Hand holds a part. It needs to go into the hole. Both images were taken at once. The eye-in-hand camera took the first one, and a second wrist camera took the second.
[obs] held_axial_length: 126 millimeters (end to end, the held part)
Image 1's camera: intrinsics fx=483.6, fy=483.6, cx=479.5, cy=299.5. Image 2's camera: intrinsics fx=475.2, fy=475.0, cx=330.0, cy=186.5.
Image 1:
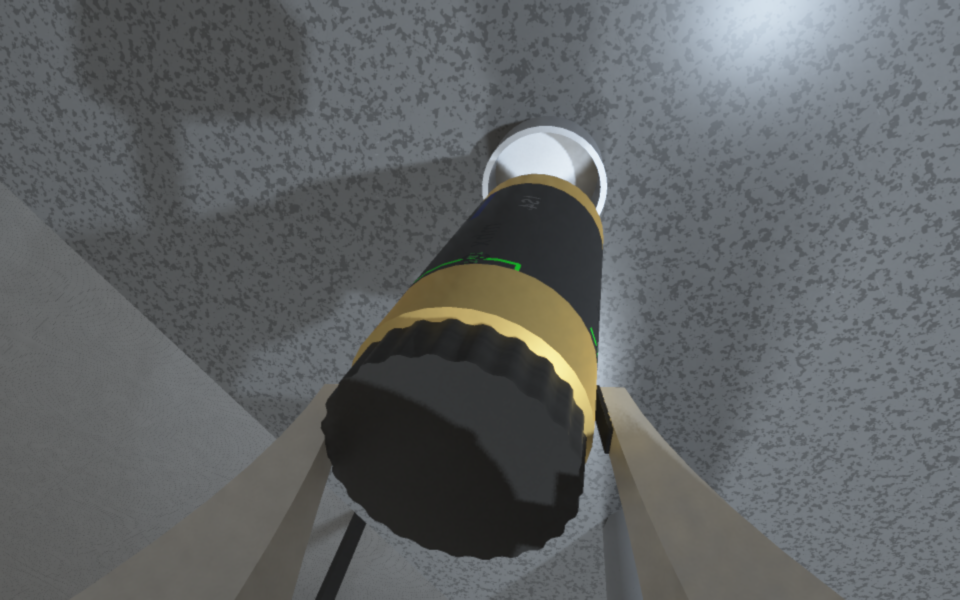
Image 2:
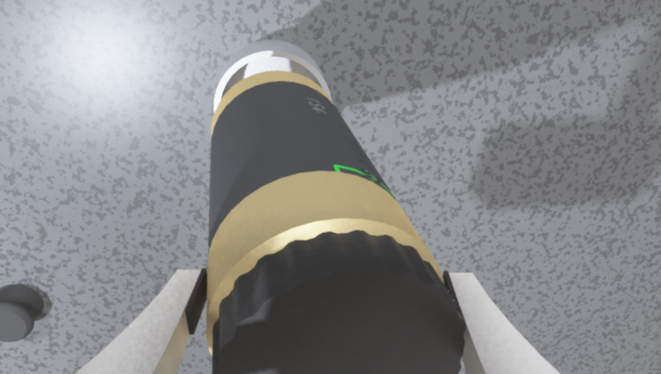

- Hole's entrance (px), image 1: (543, 190)
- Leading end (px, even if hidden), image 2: (276, 131)

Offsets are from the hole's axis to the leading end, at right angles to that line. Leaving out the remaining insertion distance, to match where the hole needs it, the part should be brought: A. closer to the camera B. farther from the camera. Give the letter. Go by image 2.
B

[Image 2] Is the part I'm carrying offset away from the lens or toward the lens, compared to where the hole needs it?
It's offset toward the lens.
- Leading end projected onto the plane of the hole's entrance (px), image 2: (273, 99)
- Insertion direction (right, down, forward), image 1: [0.16, -0.48, 0.86]
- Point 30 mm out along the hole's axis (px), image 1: (539, 210)

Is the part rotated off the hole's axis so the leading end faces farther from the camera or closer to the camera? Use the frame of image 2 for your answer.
Closer
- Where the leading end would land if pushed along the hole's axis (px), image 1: (542, 202)
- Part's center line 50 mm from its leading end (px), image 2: (292, 187)
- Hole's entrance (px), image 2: (274, 110)
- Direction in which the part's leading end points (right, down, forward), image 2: [-0.21, -0.47, 0.86]
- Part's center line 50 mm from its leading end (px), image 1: (515, 290)
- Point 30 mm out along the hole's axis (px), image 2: (275, 130)
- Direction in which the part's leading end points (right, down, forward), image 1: [0.24, -0.45, 0.86]
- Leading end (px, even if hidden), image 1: (536, 237)

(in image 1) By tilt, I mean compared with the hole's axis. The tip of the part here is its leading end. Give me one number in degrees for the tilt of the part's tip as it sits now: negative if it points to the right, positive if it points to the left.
-4°

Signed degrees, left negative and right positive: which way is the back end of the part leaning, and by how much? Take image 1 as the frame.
-4°
